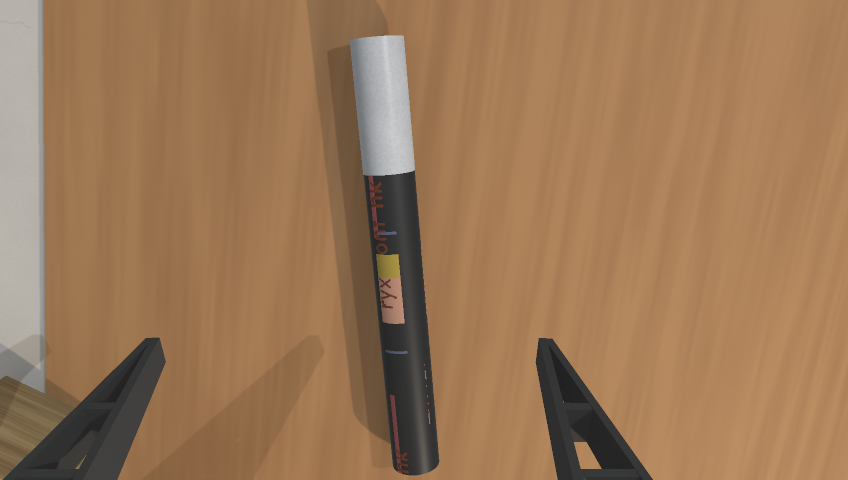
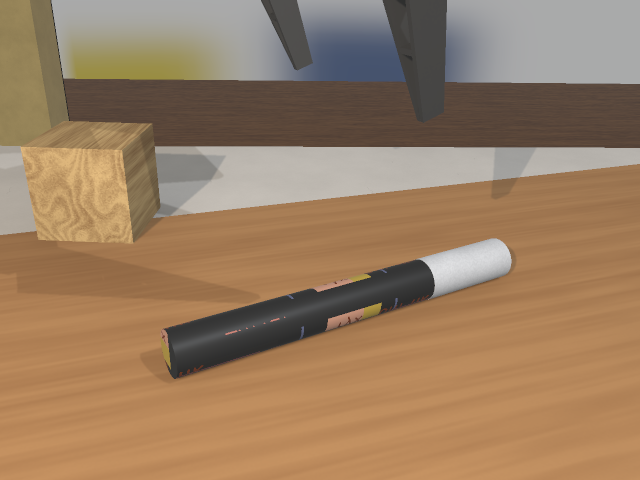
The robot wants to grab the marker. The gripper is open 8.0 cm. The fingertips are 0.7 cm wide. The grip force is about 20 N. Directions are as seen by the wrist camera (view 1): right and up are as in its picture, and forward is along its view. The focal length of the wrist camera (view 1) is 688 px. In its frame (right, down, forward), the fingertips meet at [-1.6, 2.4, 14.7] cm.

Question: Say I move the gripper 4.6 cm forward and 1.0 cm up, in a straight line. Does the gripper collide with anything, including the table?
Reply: No.
